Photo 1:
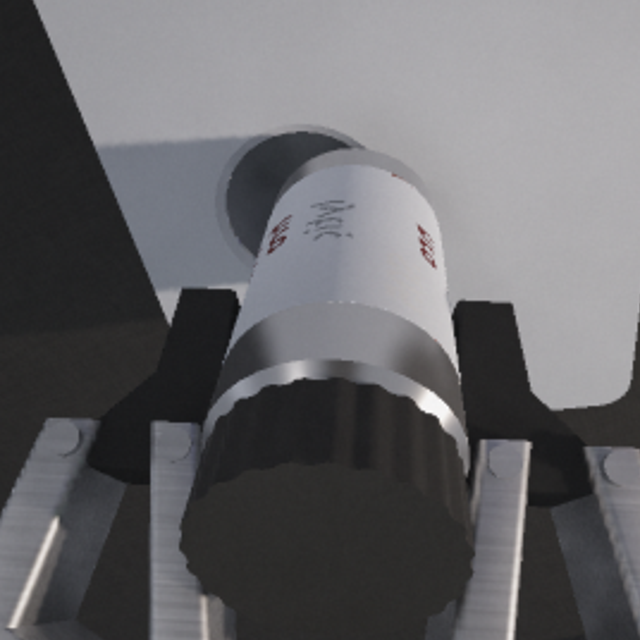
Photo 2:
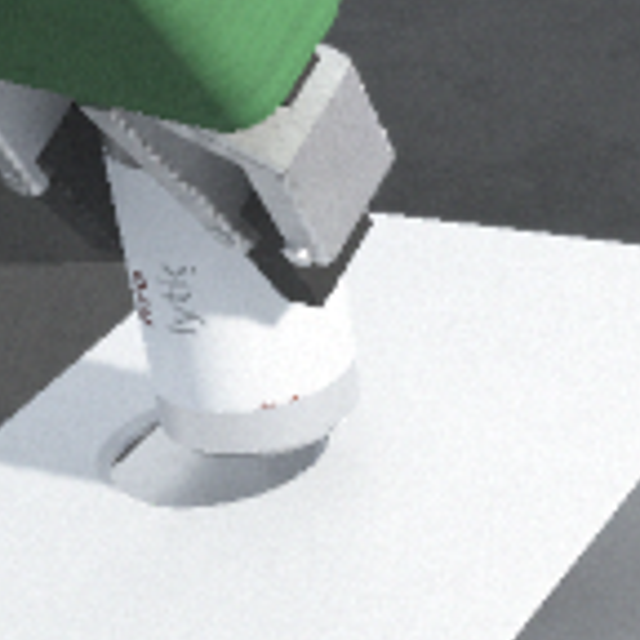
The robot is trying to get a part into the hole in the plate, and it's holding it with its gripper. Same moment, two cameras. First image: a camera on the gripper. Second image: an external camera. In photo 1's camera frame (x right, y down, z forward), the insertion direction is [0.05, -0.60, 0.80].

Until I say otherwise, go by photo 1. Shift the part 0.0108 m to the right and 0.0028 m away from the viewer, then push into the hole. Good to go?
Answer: Not yet. That move goes the wrong way. Move the part 0.0108 m to the left and 0.0028 m away from the viewer. Then slide it straight in.

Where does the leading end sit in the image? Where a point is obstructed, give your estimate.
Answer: [354, 223]

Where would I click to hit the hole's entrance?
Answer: [304, 213]

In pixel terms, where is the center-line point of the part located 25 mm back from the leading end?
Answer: [348, 291]

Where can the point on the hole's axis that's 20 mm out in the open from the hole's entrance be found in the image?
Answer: [297, 259]

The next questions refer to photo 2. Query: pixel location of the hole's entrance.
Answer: [212, 447]

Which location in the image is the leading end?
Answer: [263, 414]

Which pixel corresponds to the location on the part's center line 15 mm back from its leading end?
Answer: [248, 335]

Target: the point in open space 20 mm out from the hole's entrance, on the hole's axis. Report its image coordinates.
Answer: [195, 344]

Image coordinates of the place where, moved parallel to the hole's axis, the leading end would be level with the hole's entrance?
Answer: [270, 457]

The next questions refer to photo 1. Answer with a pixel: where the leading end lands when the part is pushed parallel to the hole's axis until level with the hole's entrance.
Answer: [355, 206]

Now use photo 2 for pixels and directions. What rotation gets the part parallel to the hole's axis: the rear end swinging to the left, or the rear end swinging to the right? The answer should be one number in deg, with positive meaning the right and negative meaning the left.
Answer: 1.5

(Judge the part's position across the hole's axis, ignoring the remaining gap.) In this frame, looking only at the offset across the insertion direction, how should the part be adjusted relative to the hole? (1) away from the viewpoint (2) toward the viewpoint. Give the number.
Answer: 1

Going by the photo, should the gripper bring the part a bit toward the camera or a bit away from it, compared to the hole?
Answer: A bit away from the camera, 6.4 mm.
